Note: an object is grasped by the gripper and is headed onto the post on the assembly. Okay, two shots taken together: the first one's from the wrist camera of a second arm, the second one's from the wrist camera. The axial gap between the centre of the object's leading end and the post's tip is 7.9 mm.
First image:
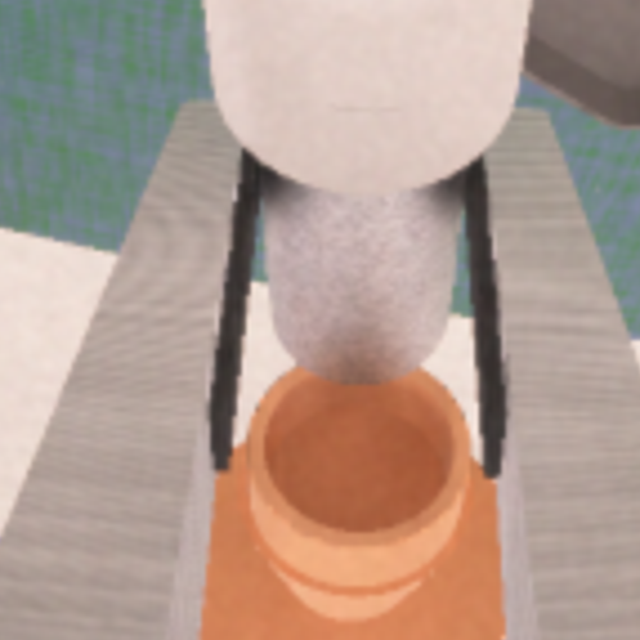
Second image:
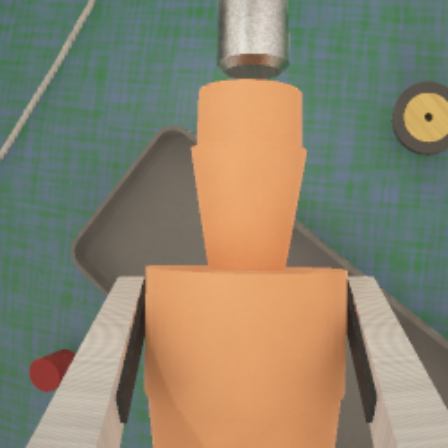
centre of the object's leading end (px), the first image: (359, 446)
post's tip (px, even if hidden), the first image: (359, 315)
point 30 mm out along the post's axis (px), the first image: (357, 429)
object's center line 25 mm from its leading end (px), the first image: (352, 525)
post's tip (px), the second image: (253, 72)
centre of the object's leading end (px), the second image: (250, 92)
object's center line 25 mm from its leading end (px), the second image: (247, 206)
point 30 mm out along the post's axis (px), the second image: (253, 197)
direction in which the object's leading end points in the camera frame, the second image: [0.02, -0.97, 0.23]
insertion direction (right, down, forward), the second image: [0.00, -0.97, 0.22]
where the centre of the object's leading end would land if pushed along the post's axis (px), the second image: (250, 58)
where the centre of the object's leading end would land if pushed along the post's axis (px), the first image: (360, 416)
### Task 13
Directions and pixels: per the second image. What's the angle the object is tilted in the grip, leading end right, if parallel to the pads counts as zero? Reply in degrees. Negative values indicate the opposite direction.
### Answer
1
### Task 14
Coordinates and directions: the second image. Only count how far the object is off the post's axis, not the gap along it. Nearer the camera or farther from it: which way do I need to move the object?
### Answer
Farther from it.
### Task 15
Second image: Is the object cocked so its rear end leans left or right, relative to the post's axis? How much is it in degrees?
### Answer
1° left
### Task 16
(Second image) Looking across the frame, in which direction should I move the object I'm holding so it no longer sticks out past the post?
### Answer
To the right.
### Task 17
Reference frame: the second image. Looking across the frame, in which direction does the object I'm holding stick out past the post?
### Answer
To the left.
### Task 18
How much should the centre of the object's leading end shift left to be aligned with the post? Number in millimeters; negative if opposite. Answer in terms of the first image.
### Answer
0
